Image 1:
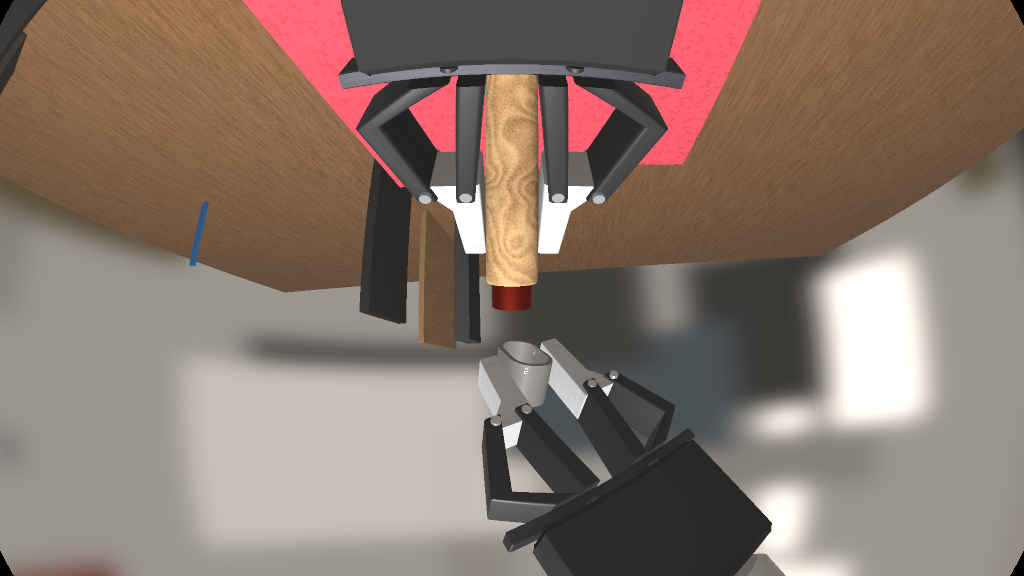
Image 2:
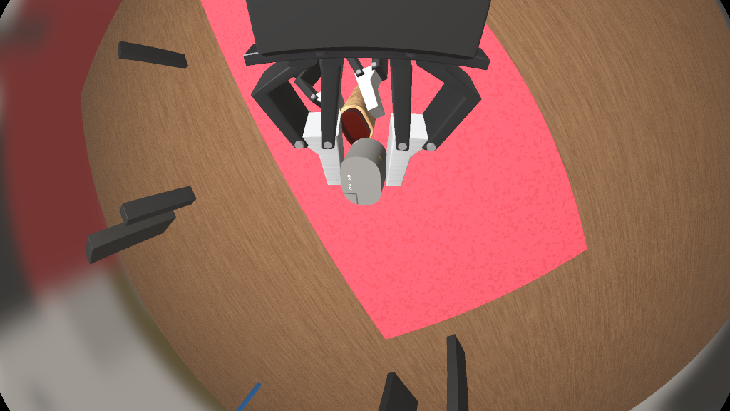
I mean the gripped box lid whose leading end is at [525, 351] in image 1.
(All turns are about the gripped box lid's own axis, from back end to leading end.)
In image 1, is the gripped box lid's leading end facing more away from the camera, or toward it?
toward

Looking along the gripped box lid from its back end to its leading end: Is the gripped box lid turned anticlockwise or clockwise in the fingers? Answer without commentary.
anticlockwise

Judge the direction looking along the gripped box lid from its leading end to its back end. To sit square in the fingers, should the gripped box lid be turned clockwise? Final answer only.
no

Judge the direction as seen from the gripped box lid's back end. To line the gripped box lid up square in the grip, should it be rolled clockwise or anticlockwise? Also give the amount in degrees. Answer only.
5 degrees clockwise

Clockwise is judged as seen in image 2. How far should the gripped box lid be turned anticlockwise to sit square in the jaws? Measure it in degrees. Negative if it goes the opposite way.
-5
